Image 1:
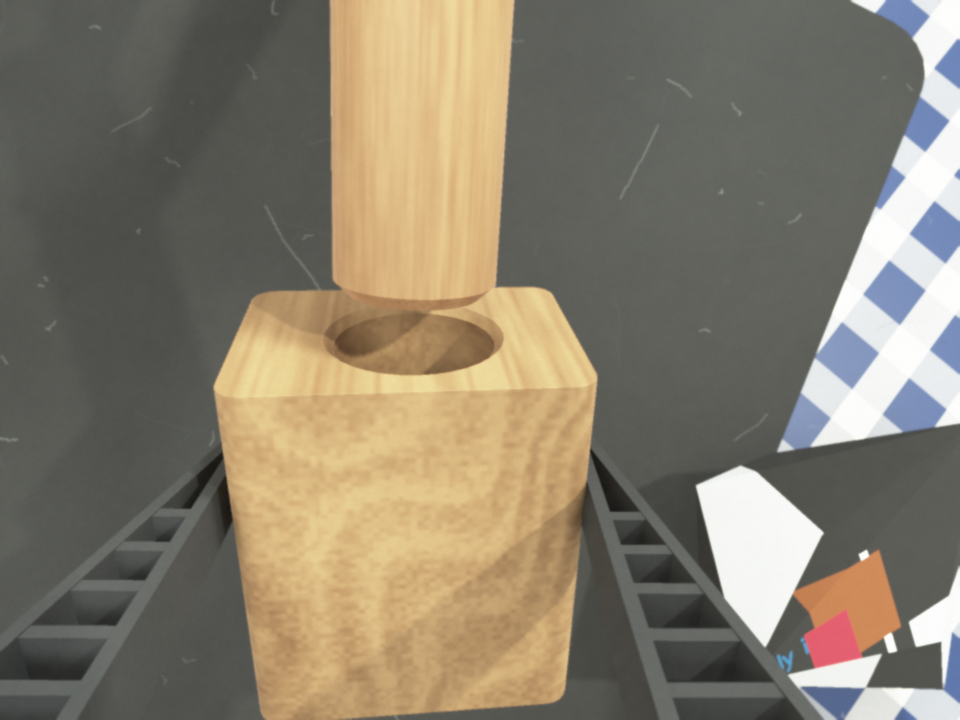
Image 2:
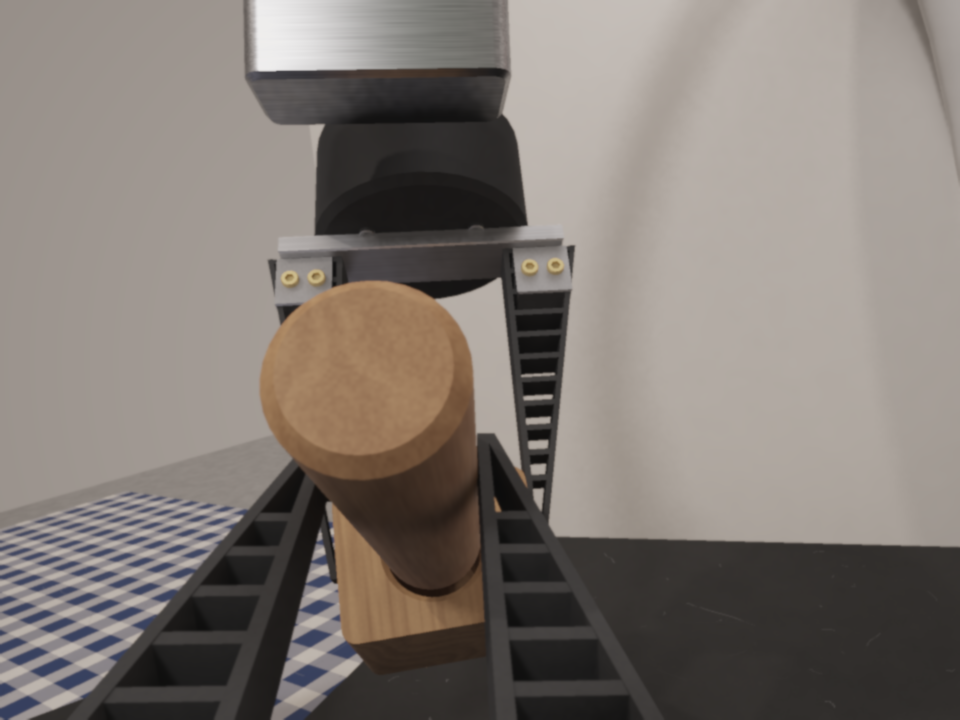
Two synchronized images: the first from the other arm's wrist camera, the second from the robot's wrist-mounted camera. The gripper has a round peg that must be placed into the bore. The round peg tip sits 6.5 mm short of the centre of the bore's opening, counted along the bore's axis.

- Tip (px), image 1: (414, 292)
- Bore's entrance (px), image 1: (414, 335)
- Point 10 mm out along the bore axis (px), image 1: (413, 269)
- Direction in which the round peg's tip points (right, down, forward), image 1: [-0.05, 0.94, 0.33]
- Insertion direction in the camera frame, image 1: [-0.02, 0.90, 0.43]
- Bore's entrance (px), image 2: (433, 546)
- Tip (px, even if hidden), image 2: (432, 539)
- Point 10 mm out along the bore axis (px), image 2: (431, 534)
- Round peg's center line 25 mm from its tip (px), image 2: (423, 519)
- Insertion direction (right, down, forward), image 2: [-0.01, 0.49, 0.87]
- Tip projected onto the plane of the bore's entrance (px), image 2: (433, 547)
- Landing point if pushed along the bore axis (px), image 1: (415, 334)
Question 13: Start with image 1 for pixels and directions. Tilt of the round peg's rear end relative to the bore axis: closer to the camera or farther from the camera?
Farther
